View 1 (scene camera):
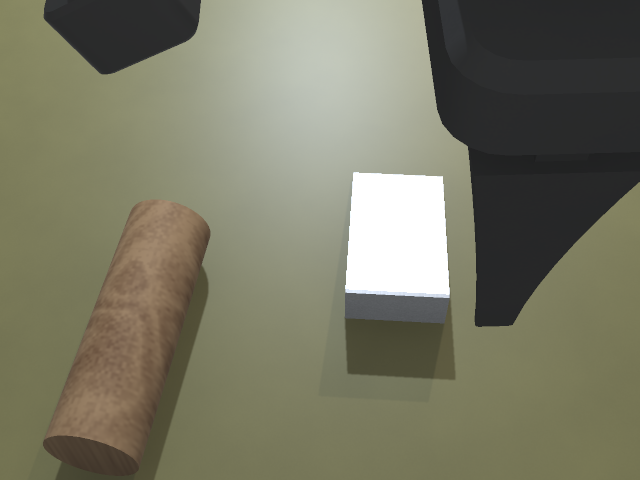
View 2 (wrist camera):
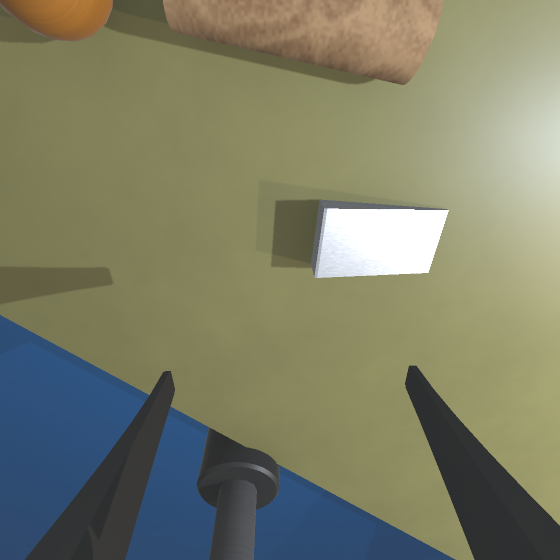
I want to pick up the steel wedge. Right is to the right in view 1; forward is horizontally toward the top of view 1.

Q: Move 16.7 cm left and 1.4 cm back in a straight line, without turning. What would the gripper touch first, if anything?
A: Nothing
